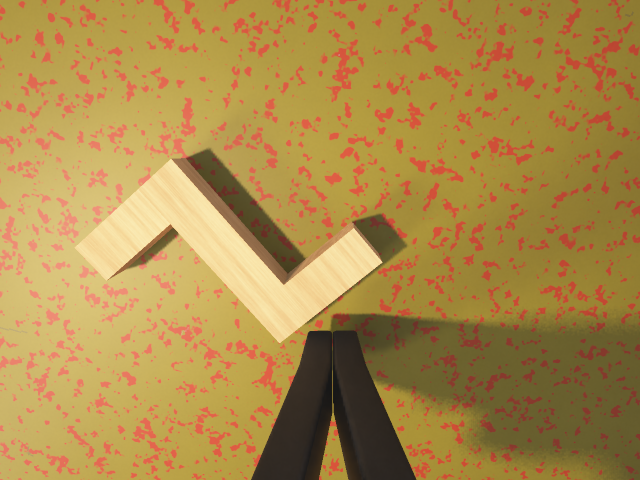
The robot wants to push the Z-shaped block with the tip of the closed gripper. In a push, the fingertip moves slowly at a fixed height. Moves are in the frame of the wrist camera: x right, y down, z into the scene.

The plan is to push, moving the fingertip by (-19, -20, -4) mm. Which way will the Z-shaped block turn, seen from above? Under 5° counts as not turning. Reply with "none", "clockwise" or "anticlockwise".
none
